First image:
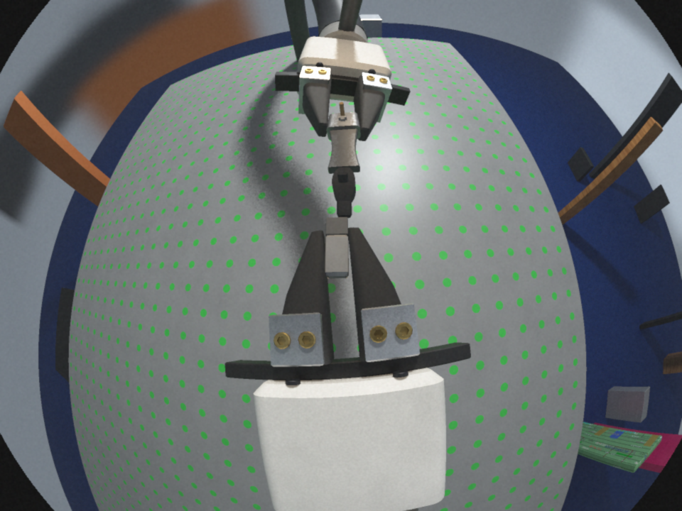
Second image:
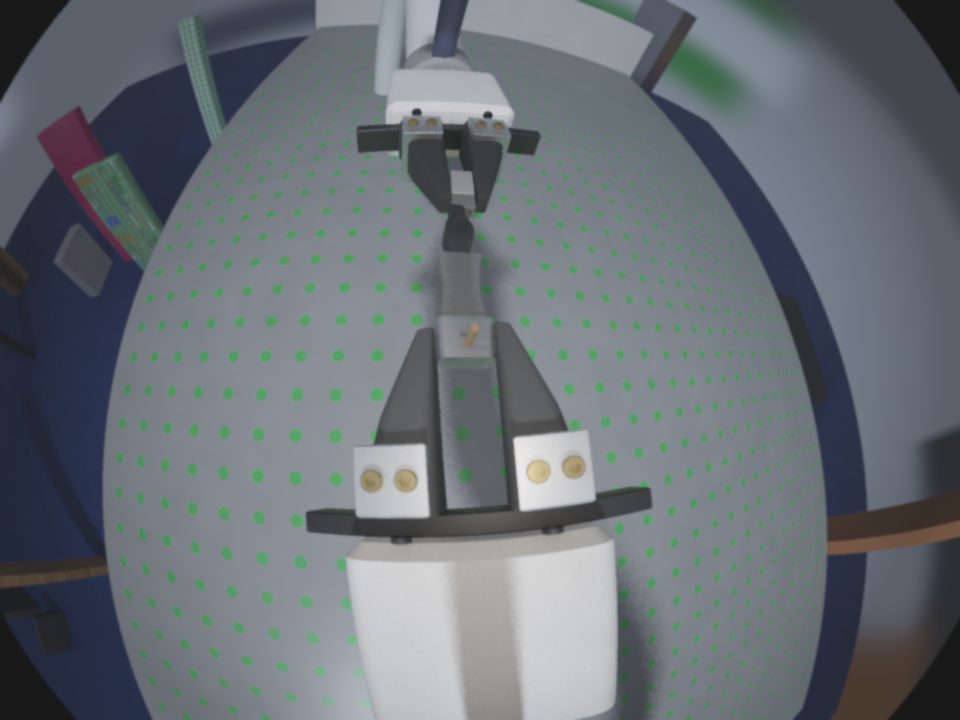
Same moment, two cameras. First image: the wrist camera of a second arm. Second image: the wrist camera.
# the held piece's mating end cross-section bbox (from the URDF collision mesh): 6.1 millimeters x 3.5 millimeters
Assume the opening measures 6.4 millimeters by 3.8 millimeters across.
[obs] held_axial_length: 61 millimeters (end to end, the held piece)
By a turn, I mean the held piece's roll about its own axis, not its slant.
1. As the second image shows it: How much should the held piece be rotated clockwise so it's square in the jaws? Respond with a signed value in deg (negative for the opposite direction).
-13

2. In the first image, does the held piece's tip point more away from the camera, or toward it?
Toward

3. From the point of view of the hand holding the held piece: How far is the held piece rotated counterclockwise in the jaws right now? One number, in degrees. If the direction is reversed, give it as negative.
-13
